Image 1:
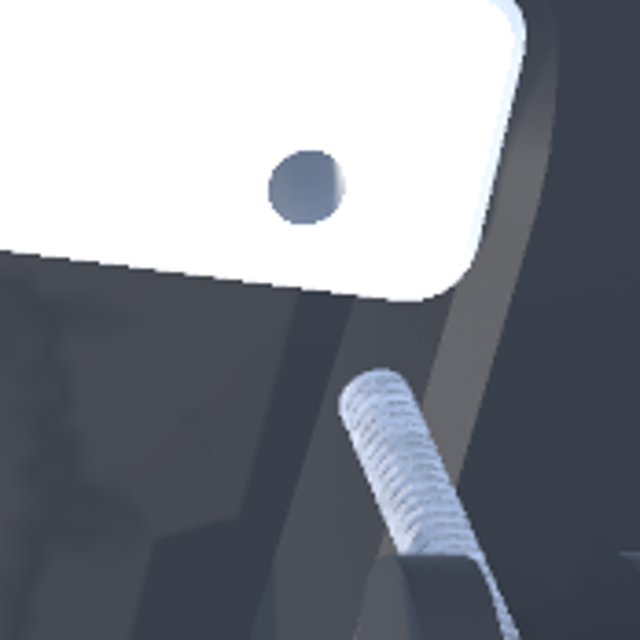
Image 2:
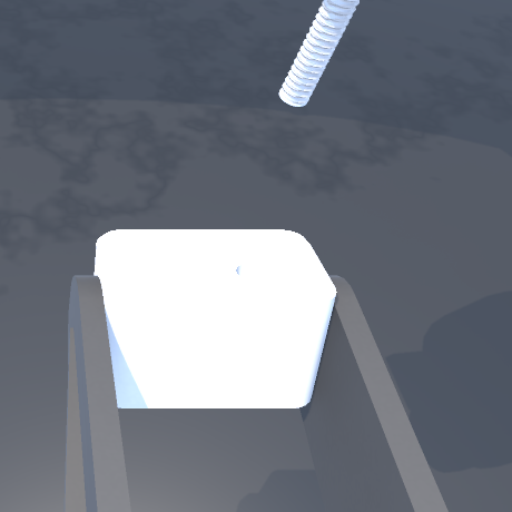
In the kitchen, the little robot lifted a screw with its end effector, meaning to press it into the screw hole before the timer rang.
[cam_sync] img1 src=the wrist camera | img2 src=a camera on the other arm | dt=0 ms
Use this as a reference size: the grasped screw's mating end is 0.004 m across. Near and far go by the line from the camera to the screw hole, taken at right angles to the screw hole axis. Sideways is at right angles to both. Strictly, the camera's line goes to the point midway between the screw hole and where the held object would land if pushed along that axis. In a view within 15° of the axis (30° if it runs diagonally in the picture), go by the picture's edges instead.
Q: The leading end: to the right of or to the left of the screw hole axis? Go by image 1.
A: Left
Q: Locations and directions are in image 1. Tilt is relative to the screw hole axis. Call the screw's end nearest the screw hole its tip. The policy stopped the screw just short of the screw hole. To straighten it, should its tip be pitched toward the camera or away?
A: Its tip should be pitched away from the camera.
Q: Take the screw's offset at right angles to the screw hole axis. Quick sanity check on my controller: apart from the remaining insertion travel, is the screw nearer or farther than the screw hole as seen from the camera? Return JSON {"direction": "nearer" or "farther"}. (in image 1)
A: {"direction": "farther"}
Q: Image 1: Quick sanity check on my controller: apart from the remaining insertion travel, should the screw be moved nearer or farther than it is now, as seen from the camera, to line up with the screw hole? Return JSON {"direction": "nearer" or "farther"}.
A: {"direction": "nearer"}
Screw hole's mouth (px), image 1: (306, 187)
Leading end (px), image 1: (373, 396)
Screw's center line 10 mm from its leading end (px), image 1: (422, 512)
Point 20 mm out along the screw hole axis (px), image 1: (358, 292)
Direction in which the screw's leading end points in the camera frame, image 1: [-0.12, -0.67, 0.73]
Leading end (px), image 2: (292, 98)
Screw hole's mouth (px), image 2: (252, 272)
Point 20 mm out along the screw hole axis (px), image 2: (275, 148)
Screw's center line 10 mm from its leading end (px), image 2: (325, 32)
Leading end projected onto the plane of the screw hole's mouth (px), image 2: (258, 282)
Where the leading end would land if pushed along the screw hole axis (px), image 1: (298, 234)
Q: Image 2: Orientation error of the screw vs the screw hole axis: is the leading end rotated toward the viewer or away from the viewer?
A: Away
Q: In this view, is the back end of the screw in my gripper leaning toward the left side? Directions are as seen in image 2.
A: No
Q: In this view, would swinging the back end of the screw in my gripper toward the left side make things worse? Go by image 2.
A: No
